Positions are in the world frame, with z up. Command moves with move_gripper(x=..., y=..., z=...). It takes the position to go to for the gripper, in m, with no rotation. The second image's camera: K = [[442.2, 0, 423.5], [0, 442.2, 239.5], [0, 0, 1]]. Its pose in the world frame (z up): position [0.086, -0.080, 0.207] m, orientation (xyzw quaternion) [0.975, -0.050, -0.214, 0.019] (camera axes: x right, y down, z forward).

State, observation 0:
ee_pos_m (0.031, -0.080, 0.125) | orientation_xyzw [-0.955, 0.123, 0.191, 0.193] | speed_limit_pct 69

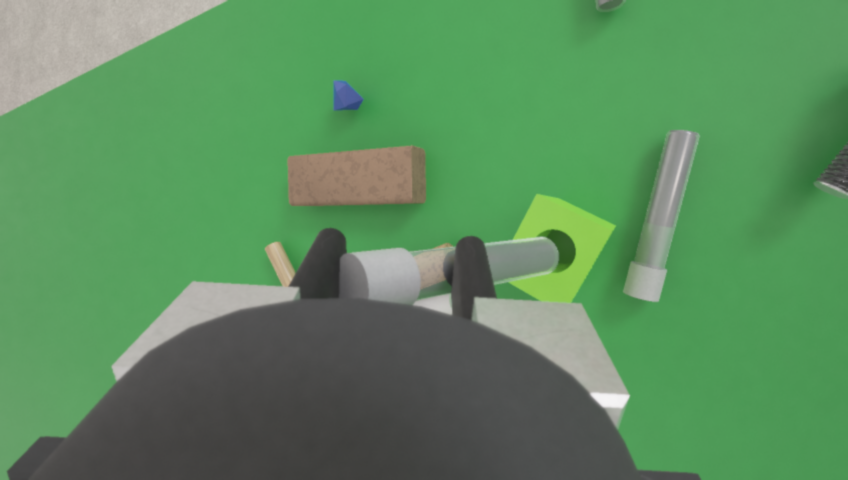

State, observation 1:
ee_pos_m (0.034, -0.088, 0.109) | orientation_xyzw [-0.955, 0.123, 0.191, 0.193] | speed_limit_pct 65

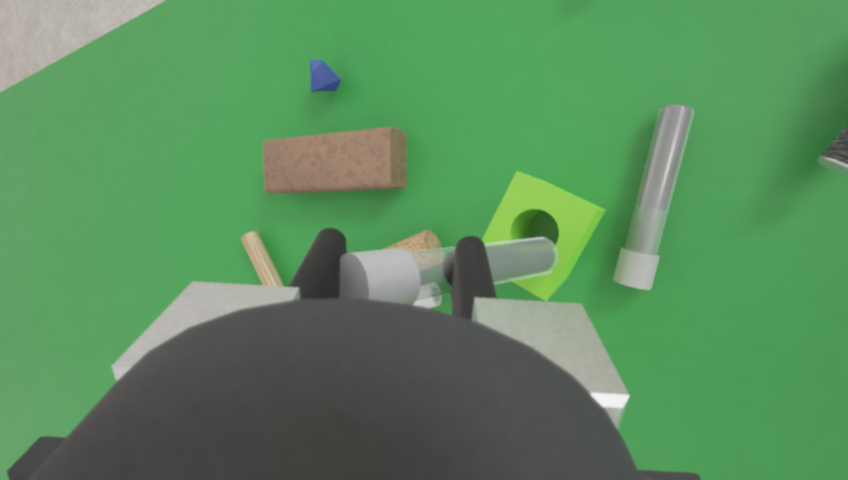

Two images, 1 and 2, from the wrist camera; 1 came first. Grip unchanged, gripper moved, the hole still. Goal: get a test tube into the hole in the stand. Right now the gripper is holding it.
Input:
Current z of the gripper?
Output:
0.109
